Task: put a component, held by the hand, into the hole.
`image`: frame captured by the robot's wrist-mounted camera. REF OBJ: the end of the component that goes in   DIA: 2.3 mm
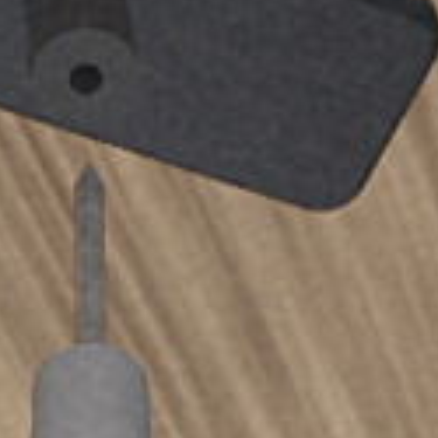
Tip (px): [89, 164]
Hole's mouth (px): [85, 79]
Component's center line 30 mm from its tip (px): [90, 405]
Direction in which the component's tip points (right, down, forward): [-0.02, -0.67, 0.75]
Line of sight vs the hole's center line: 29°
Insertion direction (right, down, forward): [-0.08, -0.66, 0.74]
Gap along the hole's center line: 7.1 mm
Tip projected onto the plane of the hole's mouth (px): [83, 117]
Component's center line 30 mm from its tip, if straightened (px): [119, 405]
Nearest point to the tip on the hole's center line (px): [91, 125]
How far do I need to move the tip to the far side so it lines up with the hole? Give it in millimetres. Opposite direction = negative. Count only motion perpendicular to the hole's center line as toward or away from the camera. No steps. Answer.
-3.3
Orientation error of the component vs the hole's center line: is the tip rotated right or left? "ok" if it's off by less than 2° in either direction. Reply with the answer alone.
Right
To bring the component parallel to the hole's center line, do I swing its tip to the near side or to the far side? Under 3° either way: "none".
none
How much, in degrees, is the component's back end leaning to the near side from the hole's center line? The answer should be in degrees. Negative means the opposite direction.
0
